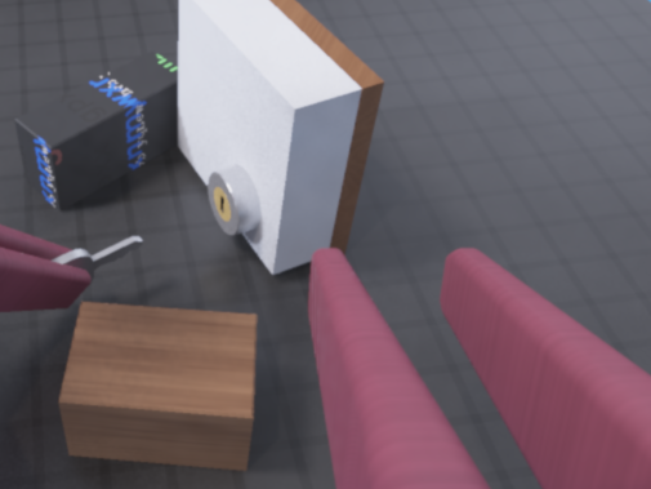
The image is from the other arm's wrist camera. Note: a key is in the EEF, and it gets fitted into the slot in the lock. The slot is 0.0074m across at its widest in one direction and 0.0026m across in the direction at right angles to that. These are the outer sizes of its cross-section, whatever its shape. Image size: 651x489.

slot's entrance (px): [222, 204]
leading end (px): [141, 240]
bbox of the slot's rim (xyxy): [220, 194, 224, 214]
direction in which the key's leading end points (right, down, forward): [0.85, -0.43, 0.32]

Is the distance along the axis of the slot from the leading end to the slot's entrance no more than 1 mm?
no
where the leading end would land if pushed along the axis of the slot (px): [225, 212]

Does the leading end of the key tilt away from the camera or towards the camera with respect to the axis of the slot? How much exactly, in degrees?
3° away

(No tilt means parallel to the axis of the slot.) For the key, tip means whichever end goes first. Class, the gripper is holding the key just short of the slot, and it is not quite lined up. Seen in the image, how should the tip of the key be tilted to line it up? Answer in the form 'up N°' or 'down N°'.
down 7°

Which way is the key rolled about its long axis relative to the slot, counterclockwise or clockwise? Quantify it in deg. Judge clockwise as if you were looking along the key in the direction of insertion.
Unclear from this view: probably between 34° clockwise and 3° clockwise. I'd look again from closer, or from another side.
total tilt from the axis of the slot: 8°
